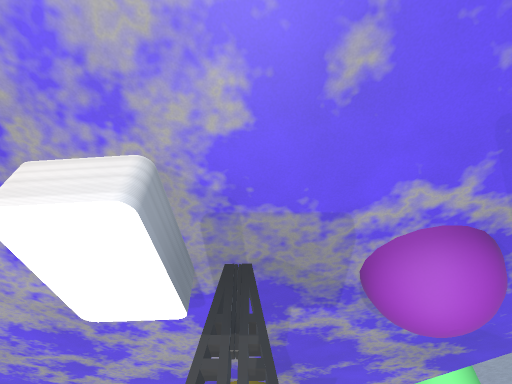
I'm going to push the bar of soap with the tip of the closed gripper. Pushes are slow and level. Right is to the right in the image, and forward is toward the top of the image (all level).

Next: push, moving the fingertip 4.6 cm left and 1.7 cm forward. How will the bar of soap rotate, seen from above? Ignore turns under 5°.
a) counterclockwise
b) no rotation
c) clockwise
b

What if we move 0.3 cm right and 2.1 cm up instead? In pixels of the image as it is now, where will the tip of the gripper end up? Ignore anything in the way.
(245, 312)

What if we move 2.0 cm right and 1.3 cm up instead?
(283, 293)
